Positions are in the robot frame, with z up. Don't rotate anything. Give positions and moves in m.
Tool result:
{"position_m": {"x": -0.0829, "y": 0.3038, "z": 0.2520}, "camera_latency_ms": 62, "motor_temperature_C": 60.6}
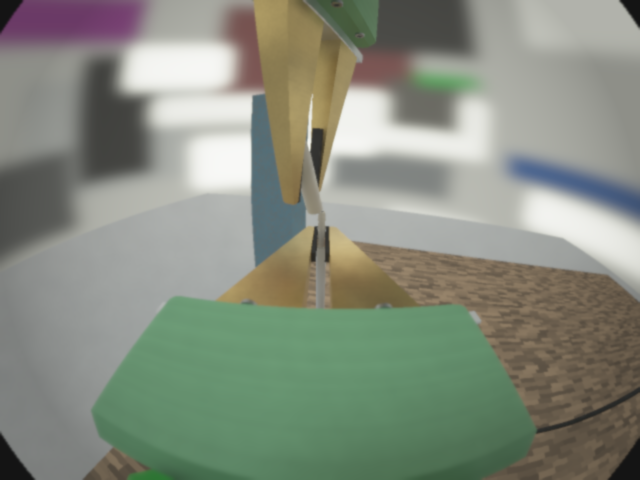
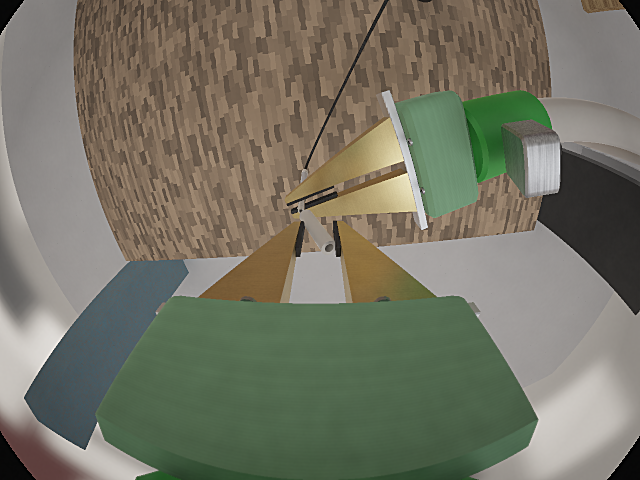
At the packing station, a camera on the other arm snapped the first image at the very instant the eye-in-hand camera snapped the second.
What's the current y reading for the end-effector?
0.3038 m
